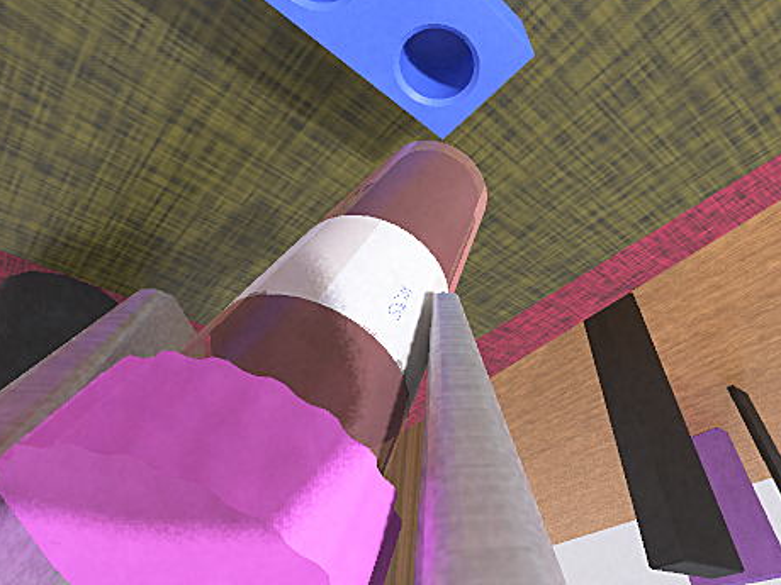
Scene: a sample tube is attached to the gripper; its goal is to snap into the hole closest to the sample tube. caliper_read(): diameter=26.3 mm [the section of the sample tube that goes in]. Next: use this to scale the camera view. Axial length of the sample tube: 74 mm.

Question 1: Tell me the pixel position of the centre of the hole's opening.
(436, 67)
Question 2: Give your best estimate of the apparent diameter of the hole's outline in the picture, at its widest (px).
76 px
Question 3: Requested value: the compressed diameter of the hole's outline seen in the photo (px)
71 px
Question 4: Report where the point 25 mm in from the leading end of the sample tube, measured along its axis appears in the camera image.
(396, 247)
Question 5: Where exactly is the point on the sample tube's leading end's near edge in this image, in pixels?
(441, 146)
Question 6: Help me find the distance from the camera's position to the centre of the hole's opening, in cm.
15.3 cm
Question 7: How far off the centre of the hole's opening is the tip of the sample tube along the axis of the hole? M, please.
0.0628 m
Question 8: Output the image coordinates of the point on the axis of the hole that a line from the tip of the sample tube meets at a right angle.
(424, 173)
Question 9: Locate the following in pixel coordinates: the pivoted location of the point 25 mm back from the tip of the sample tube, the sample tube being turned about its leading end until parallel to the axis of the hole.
(428, 271)
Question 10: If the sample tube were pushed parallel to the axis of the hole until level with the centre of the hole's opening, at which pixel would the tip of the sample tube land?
(442, 81)
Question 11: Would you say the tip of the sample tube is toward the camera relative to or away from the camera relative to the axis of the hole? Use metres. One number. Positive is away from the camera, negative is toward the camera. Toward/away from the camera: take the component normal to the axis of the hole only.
0.0049
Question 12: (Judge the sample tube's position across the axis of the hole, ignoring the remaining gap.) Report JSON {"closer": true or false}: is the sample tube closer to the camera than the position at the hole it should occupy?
{"closer": false}
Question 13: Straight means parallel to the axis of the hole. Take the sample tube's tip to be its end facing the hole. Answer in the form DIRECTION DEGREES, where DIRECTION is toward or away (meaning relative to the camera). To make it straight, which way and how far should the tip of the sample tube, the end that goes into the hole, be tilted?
toward 11
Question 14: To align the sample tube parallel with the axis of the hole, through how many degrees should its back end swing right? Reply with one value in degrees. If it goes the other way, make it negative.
15
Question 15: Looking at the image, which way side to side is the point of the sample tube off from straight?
Right
